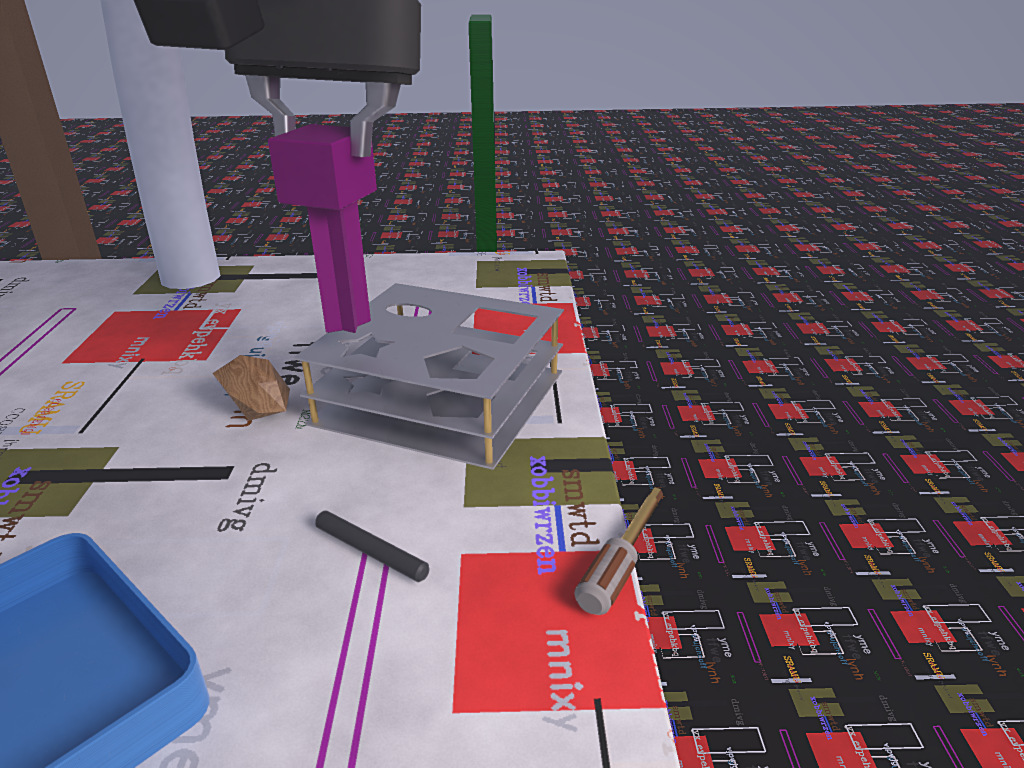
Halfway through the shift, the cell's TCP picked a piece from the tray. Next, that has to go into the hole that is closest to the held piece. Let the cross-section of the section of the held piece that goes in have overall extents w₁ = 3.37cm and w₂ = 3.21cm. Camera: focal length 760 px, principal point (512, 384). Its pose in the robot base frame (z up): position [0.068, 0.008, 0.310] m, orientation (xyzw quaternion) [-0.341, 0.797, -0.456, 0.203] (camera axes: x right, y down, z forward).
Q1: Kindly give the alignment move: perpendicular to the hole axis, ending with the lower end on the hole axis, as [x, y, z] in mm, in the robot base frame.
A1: [-1.9, -11.7, 0.0]
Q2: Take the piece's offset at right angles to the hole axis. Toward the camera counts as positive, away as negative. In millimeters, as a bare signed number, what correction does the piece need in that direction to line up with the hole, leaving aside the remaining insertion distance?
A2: -4.2
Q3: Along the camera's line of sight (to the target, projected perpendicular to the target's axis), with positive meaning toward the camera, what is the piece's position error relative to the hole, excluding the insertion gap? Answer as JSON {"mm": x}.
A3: {"mm": 4.2}
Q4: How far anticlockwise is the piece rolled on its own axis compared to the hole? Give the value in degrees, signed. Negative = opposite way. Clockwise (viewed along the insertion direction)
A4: 0.8
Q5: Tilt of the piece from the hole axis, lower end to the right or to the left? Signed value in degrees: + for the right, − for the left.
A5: 0.0
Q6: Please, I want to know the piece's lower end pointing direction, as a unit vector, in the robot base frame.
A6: [0.00, 0.00, -1.00]
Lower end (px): (345, 325)
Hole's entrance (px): (364, 345)
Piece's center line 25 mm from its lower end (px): (341, 292)
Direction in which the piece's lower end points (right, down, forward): [0.01, 0.86, 0.51]
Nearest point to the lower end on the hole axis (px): (361, 320)
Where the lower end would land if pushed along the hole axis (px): (349, 350)
